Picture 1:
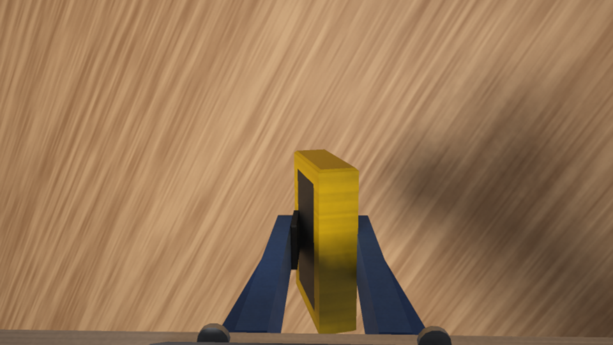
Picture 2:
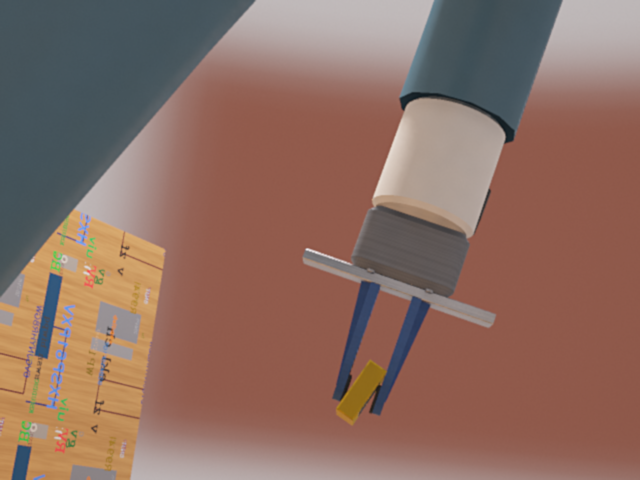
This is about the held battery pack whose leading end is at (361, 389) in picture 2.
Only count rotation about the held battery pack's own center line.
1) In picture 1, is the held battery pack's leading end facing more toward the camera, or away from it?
away
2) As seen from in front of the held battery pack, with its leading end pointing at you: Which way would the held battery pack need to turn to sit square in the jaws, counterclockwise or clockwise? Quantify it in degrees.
counterclockwise, 15°
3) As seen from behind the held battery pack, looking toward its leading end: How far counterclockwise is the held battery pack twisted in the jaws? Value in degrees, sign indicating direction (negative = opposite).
+15
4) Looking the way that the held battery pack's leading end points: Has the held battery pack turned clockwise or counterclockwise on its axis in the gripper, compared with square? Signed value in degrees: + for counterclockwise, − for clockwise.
+15
